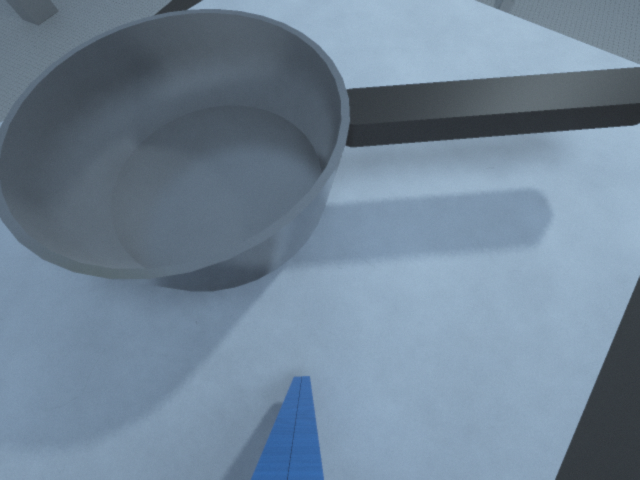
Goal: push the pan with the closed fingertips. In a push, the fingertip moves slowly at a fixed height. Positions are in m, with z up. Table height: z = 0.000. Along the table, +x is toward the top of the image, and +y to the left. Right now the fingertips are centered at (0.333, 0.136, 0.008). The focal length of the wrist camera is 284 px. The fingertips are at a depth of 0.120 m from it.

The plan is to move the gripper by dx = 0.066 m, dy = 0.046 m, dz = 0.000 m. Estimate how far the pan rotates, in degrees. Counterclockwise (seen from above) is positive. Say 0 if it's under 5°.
-11

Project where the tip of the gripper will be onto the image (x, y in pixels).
(217, 242)

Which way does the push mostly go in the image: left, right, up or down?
up
